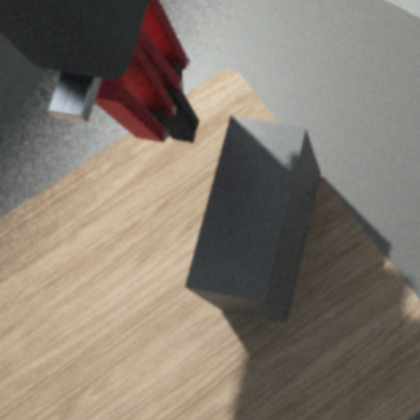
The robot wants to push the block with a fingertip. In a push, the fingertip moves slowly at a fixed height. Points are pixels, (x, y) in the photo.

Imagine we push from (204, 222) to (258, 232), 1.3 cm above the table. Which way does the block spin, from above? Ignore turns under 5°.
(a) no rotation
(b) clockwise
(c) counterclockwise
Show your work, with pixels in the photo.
In the photo, it goes mostly right.
The center of mass is at (260, 224). Projected to the push's height, it's at (267, 234).
The push's line passes through the center of mass.
Pushing right, through the center of mass, slides it with almost no turn.
Answer: a
